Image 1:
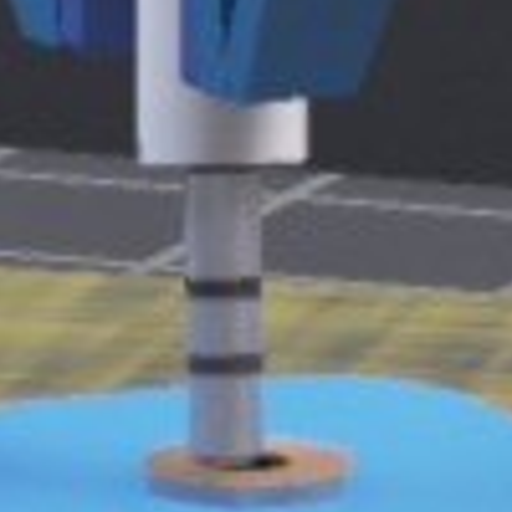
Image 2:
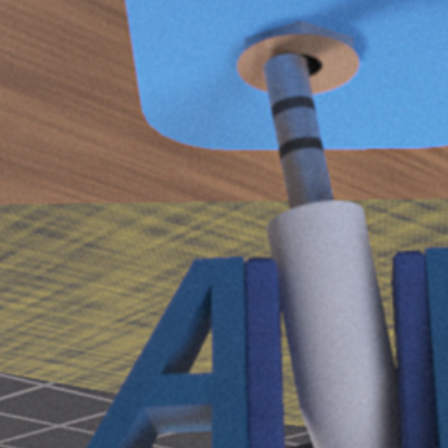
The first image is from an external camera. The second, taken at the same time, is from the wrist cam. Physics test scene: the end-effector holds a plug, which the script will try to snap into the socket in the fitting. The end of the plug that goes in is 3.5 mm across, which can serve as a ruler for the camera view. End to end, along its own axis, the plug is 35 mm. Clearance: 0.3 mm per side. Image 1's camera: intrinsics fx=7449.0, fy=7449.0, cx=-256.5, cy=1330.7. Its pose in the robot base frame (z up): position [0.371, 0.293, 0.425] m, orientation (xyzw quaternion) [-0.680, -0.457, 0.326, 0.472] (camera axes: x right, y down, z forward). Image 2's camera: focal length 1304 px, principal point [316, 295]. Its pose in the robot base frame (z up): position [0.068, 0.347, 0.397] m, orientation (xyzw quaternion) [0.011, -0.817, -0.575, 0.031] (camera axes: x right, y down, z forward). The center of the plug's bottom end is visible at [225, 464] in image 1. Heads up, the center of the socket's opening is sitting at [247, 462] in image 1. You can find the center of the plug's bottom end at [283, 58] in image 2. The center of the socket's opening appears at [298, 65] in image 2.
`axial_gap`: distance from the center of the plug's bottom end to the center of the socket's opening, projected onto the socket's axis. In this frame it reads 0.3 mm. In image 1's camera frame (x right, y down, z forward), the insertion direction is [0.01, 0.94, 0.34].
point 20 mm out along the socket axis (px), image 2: [306, 296]
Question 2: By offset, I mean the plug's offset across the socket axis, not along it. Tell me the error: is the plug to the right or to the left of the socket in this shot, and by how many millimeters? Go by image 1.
To the left, 1 millimeter
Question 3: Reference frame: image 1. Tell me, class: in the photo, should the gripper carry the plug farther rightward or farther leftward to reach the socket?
It should carry it farther rightward.
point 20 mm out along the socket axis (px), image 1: [252, 35]
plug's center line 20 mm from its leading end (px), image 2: [329, 293]
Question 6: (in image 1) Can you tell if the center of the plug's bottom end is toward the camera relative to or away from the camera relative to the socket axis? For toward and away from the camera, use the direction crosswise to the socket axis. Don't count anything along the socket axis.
toward
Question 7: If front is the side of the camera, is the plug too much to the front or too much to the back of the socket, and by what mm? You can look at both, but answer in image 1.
Too much to the front, 2 mm.
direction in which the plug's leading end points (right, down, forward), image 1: [0.02, 0.98, 0.19]
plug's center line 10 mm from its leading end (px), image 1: [223, 247]
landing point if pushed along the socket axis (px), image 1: [225, 471]
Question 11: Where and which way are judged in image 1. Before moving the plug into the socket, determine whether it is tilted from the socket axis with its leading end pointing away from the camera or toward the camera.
toward
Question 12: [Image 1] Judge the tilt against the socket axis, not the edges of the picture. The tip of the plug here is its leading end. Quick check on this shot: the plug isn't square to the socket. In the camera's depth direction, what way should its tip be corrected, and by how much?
Away from the camera, 9°
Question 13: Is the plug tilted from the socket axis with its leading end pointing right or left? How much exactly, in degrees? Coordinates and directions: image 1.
1° right
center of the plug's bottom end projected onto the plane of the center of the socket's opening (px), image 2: [283, 55]
